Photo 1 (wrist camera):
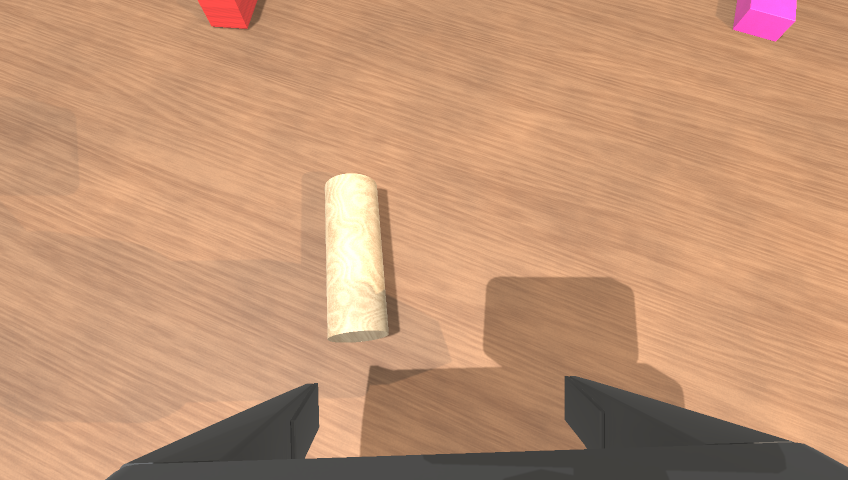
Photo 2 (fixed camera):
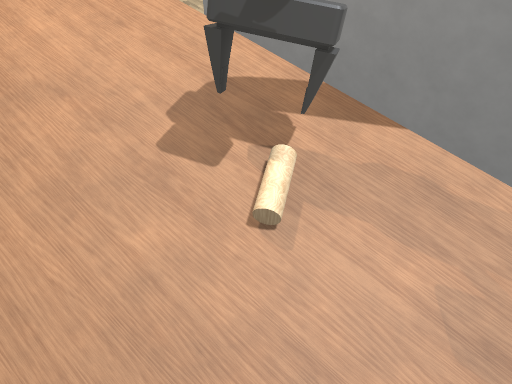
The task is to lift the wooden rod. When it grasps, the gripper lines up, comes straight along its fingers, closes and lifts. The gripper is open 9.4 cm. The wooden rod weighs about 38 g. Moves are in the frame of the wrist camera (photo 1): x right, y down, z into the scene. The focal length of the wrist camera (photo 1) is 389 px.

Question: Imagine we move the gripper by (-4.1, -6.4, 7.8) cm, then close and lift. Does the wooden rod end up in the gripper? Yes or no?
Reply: Yes

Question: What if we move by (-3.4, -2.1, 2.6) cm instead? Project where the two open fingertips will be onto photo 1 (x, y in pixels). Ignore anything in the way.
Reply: (259, 333) and (469, 328)

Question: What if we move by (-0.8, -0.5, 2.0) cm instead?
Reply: (313, 374) and (528, 368)

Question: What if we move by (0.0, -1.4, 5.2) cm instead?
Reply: (346, 334) and (527, 329)
